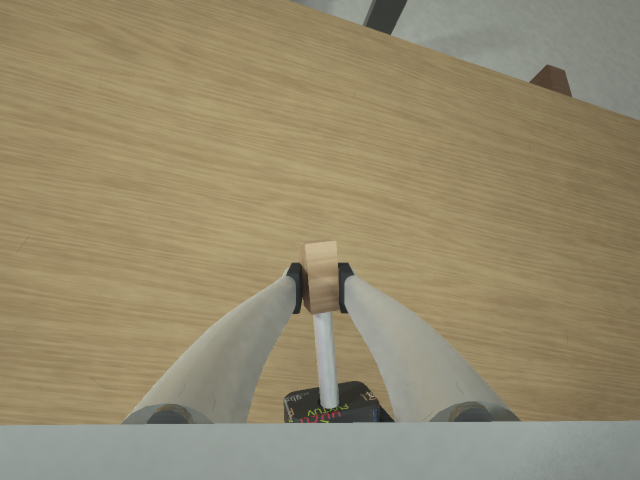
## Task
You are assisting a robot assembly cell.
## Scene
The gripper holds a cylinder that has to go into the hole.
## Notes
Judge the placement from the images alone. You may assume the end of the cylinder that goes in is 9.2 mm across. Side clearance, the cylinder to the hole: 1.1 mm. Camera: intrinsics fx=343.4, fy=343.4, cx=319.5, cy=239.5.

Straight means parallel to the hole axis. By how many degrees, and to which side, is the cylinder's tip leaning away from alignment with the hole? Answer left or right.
3.5 degrees, right

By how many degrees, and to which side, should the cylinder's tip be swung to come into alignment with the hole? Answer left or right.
3.5 degrees, left

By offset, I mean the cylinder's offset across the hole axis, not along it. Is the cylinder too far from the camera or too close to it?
Too close to the camera, by 3.8 mm.

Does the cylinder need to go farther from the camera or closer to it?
Farther from the camera, by 3.8 mm.

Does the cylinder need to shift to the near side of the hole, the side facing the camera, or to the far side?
far
